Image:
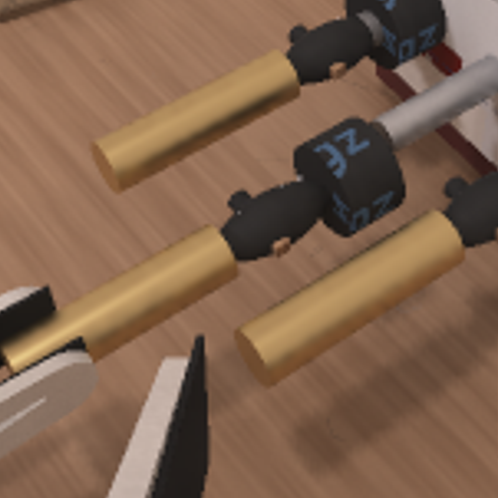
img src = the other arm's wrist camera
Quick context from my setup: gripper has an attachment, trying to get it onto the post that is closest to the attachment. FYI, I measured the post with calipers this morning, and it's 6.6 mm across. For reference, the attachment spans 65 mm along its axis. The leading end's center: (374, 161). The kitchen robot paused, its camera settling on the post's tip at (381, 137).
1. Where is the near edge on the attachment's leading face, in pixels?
(393, 151)
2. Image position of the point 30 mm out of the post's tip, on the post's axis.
(227, 225)
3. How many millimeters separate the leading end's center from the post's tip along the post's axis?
2.8 mm
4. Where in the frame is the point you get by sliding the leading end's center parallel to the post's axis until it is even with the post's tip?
(388, 153)
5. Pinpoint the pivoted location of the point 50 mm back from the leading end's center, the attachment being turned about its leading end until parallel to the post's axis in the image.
(104, 318)
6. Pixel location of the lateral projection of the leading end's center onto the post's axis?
(367, 145)
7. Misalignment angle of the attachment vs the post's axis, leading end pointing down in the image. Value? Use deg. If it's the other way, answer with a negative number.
0
